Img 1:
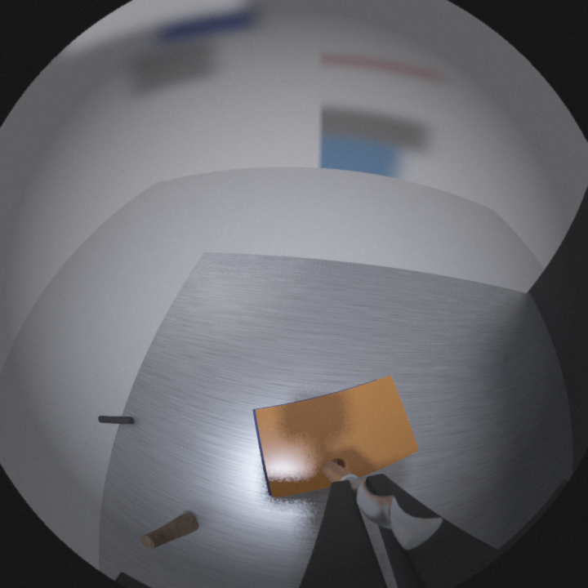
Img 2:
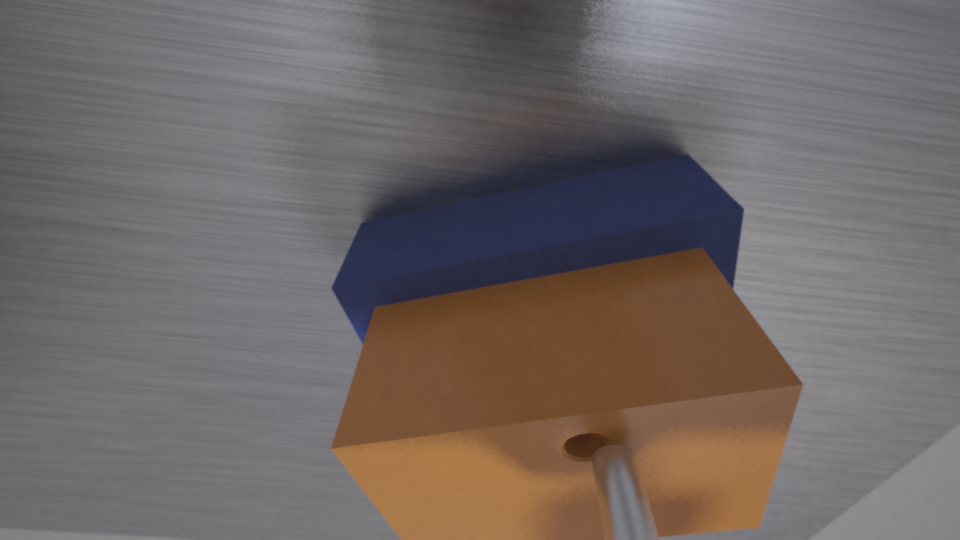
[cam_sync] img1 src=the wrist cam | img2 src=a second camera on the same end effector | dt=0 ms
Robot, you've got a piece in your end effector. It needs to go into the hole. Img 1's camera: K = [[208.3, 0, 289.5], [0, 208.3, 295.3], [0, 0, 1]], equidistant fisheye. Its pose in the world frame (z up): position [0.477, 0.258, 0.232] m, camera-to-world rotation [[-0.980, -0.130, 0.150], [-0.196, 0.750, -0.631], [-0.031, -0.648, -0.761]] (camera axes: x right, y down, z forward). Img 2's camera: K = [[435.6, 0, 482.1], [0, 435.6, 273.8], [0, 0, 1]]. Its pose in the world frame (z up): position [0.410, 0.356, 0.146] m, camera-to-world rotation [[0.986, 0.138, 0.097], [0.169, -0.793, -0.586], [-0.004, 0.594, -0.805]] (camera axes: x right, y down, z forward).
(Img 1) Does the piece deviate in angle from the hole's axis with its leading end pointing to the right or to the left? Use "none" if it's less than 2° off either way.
Left
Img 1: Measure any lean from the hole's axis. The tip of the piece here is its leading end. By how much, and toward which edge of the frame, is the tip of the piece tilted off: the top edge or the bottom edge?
4.7° toward the top edge
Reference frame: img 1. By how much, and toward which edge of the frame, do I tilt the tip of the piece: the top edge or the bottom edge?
4.7° toward the bottom edge
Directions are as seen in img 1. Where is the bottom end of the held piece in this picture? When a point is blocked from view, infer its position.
(329, 467)
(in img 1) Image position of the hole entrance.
(337, 466)
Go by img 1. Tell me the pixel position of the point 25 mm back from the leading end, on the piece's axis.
(338, 475)
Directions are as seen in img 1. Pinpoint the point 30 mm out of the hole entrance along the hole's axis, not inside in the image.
(348, 471)
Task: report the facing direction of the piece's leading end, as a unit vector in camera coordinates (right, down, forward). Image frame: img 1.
[-0.02, 0.58, 0.81]
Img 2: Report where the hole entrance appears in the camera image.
(586, 448)
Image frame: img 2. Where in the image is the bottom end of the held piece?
(613, 454)
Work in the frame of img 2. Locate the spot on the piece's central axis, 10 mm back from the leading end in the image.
(622, 498)
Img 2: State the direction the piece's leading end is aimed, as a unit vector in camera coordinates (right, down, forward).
[0.06, -0.53, 0.85]
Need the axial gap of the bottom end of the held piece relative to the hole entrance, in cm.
0.18 cm
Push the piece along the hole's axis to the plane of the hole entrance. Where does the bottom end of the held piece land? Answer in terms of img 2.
(611, 447)
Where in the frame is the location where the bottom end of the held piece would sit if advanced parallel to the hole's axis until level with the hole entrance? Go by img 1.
(328, 467)
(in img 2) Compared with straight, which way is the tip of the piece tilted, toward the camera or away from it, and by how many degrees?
Away from the camera, 5.3°
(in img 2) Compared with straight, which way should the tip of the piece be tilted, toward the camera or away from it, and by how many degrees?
Toward the camera, 5.3°
